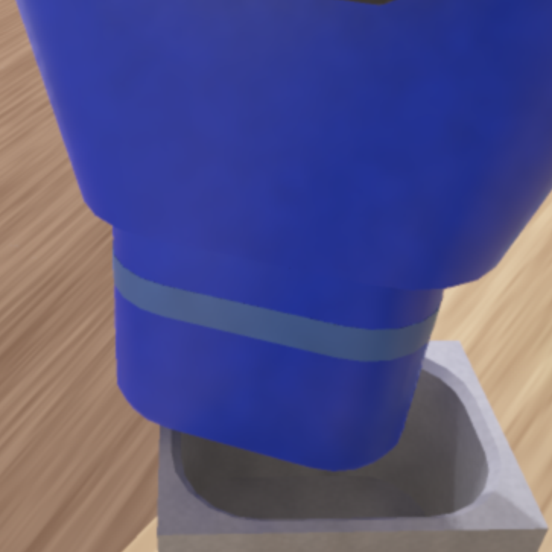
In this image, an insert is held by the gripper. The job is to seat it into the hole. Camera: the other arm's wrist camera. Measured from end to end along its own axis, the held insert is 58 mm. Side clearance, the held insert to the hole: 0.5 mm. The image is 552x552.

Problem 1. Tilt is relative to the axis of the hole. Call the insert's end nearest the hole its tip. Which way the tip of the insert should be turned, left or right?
It should be turned to the right.
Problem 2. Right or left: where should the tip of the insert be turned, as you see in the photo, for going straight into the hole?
right
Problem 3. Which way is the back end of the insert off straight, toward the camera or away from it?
Away from the camera, by 2°.
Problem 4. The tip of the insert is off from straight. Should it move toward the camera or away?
away
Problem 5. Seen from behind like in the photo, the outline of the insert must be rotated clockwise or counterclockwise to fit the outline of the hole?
counterclockwise
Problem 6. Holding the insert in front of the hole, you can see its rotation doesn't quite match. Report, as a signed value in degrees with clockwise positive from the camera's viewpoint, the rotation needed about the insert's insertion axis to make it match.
-20 degrees
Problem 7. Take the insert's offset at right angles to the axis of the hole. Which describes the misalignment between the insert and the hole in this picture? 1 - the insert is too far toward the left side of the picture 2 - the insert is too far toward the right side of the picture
1
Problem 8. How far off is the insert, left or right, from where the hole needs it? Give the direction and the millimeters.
8 mm left
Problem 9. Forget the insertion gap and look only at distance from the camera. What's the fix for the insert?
Move it toward the camera.
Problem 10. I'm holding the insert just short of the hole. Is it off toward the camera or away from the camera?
It's off away from the camera.
